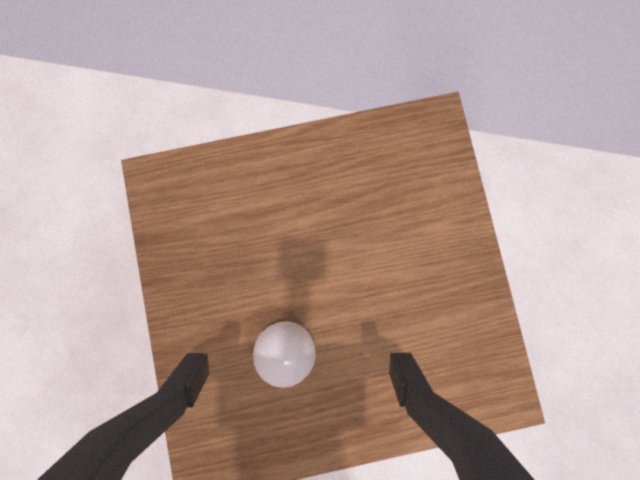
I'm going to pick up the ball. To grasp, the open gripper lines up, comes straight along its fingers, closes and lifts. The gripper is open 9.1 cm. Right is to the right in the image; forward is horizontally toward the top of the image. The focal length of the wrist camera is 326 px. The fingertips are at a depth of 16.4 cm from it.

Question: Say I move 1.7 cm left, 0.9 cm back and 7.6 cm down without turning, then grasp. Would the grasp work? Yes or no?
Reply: Yes

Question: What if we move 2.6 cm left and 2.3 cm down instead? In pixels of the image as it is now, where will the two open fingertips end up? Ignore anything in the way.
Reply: (176, 351) and (335, 351)

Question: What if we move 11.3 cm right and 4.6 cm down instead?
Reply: (408, 342) and (549, 342)
